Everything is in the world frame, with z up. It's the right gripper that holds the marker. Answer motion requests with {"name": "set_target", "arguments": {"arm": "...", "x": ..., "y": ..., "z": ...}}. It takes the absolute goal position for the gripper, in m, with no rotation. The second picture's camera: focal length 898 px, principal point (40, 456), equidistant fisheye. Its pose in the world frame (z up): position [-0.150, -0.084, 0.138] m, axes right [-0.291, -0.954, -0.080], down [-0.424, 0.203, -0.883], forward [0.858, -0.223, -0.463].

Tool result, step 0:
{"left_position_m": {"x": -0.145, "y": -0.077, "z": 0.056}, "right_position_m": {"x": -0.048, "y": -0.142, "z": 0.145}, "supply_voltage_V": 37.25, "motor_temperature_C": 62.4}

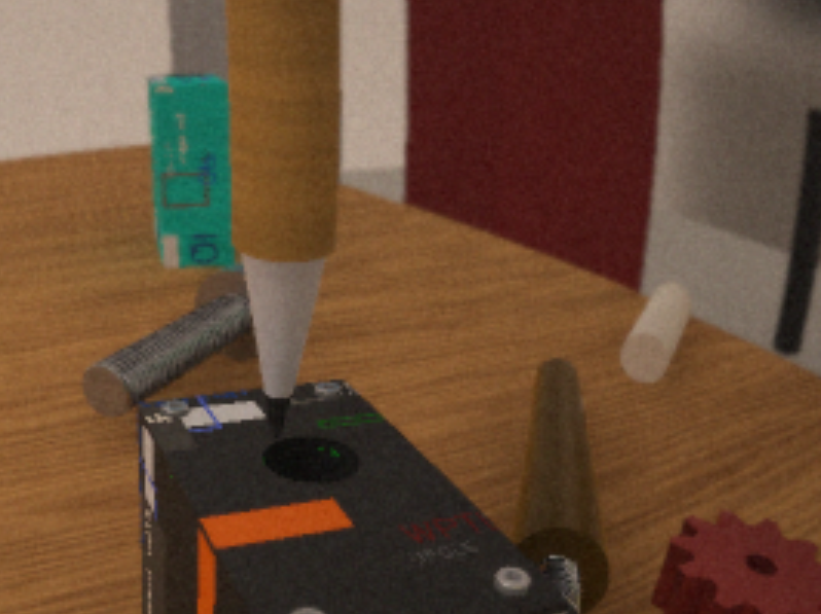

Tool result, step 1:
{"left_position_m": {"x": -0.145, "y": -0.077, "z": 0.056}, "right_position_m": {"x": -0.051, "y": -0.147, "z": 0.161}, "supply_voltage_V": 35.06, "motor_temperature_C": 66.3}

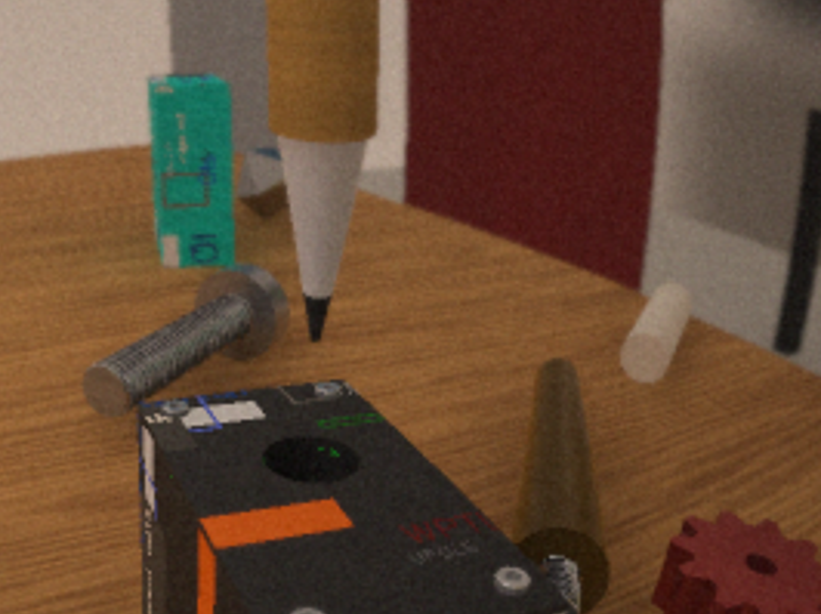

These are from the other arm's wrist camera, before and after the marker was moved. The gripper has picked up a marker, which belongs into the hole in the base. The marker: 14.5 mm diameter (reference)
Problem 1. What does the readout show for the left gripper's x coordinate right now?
-0.145 m

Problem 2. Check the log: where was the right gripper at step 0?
{"x": -0.048, "y": -0.142, "z": 0.145}
